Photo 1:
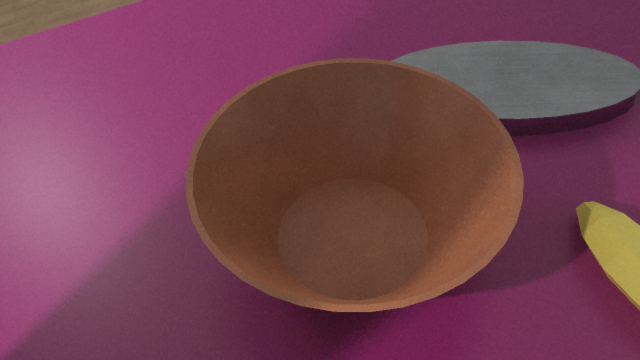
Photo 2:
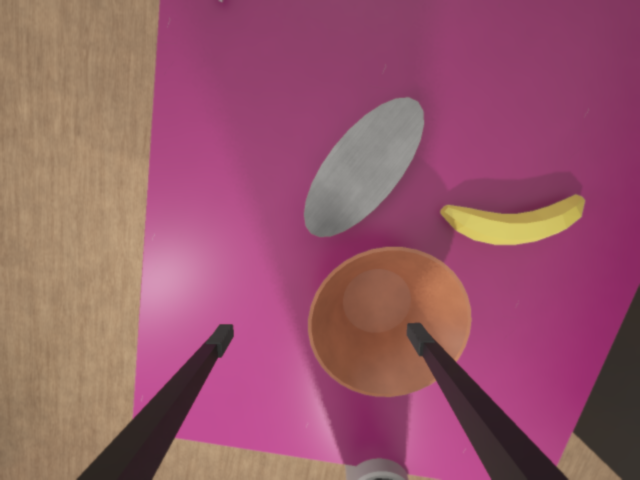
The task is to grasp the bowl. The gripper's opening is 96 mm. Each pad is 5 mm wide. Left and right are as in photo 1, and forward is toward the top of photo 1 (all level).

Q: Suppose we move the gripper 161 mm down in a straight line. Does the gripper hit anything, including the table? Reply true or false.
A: true
